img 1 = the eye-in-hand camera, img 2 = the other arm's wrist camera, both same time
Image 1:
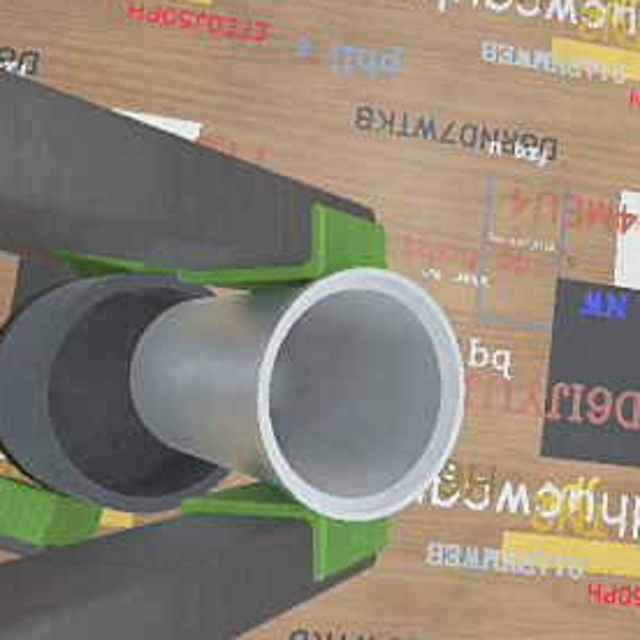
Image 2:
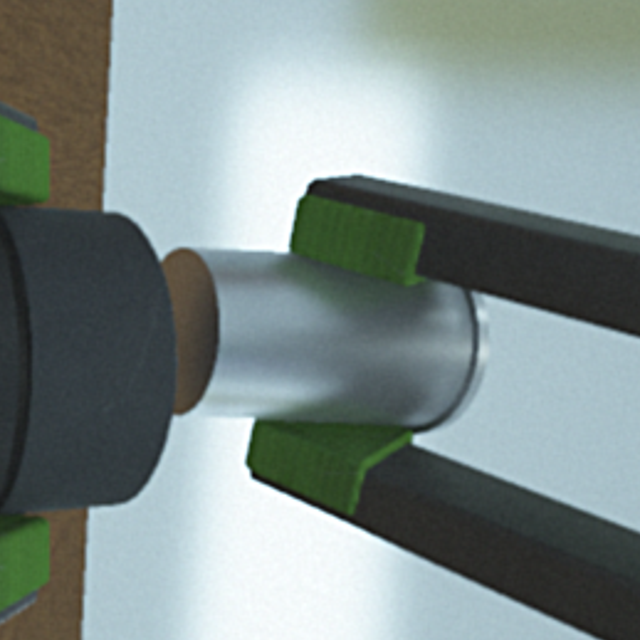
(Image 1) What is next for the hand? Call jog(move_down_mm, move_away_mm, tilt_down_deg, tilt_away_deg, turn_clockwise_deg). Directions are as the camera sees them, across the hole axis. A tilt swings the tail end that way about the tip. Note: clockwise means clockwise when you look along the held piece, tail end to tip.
jog(3.3, -2.6, -2, 2, 0)
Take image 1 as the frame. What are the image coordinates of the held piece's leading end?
[206, 376]
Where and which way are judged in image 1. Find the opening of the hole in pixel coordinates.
[156, 392]
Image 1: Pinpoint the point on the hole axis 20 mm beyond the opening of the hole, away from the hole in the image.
[212, 397]
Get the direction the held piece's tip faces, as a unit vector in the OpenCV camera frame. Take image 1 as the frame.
[-0.65, -0.04, 0.76]
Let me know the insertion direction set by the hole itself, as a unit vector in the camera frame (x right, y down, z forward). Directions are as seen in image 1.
[-0.68, -0.01, 0.74]
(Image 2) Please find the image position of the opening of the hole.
[107, 357]
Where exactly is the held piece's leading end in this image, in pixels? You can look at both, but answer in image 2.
[177, 331]
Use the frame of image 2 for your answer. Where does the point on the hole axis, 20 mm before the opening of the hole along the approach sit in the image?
[225, 356]
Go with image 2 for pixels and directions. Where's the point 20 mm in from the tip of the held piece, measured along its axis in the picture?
[287, 335]
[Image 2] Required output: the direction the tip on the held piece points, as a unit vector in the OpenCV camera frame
[-0.92, -0.03, -0.39]
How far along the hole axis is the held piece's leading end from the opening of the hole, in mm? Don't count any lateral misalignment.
13 mm
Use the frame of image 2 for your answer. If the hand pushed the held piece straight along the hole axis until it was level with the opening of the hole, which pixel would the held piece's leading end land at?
[102, 331]
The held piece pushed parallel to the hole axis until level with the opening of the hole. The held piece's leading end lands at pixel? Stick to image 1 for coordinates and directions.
[172, 374]
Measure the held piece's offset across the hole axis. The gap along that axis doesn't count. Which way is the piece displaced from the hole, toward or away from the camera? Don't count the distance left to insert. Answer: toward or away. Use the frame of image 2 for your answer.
away
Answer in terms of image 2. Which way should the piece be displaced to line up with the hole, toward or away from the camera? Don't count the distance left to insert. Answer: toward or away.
toward
